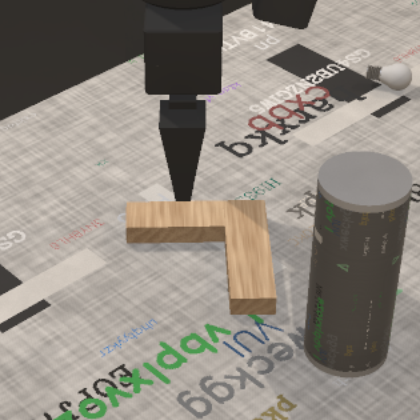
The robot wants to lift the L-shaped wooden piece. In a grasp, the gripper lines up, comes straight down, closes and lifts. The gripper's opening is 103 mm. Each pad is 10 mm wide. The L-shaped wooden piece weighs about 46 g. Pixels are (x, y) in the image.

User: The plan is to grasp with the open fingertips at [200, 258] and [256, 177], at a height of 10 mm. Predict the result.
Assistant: It's held firmly, and lifts cleanly.
